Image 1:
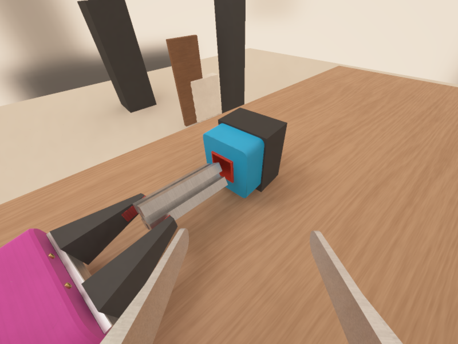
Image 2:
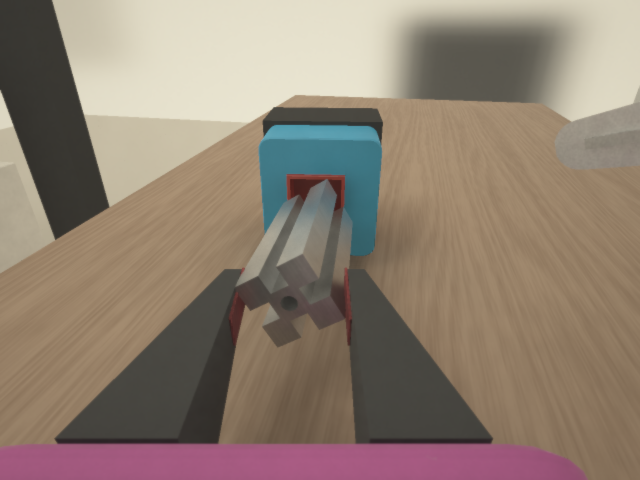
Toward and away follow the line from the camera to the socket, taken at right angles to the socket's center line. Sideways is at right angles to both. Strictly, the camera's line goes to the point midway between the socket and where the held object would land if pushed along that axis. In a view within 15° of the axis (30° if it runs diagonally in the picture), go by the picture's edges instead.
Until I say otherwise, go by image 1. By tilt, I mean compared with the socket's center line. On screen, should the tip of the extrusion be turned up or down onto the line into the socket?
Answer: up

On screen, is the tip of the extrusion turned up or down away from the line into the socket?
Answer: down

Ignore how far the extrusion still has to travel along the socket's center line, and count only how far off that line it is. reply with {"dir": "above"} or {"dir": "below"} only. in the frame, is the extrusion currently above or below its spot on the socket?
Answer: {"dir": "below"}

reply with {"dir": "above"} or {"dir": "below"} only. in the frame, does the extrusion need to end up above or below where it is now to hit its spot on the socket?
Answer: {"dir": "above"}

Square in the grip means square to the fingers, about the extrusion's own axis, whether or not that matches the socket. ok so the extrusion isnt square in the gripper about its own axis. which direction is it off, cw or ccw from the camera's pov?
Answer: ccw

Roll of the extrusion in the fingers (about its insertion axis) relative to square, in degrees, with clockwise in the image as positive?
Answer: -31°

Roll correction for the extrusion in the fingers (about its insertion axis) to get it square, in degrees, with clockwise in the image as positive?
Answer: 31°

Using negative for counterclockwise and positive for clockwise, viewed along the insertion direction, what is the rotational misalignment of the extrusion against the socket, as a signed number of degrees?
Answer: -31°

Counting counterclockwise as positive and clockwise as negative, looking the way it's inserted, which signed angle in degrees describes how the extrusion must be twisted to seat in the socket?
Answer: -31°

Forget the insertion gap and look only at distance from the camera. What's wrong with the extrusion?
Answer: Too close to the camera.

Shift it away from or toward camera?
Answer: Away

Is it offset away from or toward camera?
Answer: Toward
